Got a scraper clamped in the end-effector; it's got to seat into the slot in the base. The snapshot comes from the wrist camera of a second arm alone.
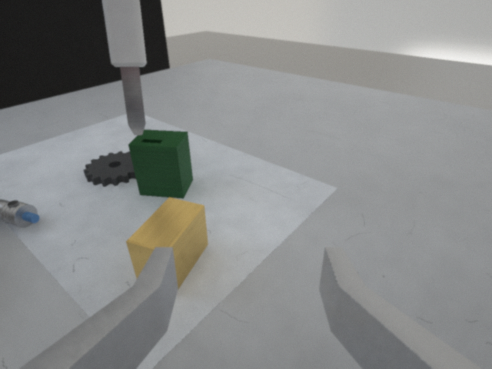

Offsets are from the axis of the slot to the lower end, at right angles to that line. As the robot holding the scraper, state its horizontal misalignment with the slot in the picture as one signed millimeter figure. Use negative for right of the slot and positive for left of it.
+9 mm
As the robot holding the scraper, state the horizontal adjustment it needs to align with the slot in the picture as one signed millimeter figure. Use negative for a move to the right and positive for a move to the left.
-9 mm
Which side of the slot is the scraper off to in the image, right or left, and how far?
Left, 9 mm
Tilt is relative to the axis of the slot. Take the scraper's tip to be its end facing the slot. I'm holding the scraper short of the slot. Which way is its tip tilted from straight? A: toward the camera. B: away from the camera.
A
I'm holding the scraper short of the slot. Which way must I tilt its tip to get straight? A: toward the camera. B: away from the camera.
B
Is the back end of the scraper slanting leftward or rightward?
It slants rightward.
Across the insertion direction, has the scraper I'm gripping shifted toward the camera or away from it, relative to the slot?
It has shifted toward the camera.
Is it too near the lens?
Yes
